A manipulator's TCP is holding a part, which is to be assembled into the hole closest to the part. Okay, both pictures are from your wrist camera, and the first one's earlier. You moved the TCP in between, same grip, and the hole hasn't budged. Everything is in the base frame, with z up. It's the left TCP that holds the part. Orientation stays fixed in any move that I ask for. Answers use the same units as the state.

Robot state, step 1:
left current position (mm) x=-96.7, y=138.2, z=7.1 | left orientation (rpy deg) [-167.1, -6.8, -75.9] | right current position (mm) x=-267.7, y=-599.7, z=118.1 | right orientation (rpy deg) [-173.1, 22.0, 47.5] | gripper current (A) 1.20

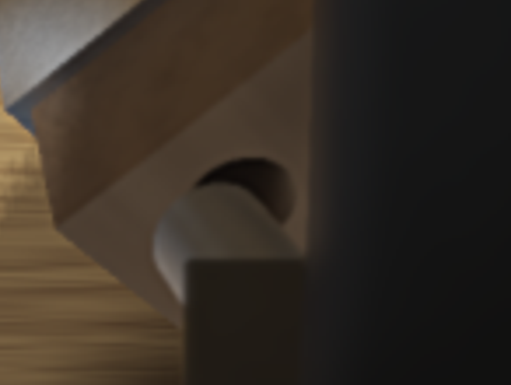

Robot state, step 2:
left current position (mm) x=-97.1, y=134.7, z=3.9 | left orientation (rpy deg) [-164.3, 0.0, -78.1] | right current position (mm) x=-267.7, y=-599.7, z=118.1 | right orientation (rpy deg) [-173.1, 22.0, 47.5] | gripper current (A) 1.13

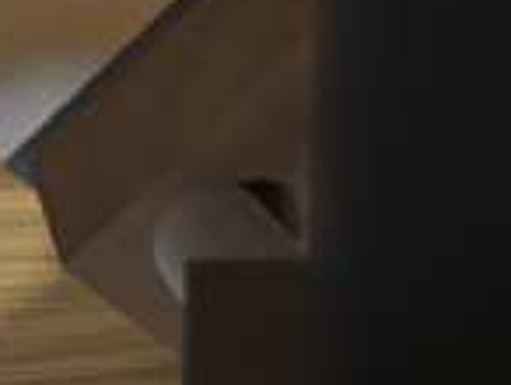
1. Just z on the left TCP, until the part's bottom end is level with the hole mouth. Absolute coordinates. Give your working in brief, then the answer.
Now at x=-97.1, y=134.7, z=3.9
Move by x=0.0, y=0.0, z=-3.6
x: -97.1 + 0.0 = -97.1
y: 134.7 + 0.0 = 134.7
z: 3.9 - 3.6 = 0.3
Answer: x=-97.1, y=134.7, z=0.3
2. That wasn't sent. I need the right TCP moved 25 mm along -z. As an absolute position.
x=-267.7, y=-599.7, z=93.1
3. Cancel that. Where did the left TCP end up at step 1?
x=-96.7, y=138.2, z=7.1
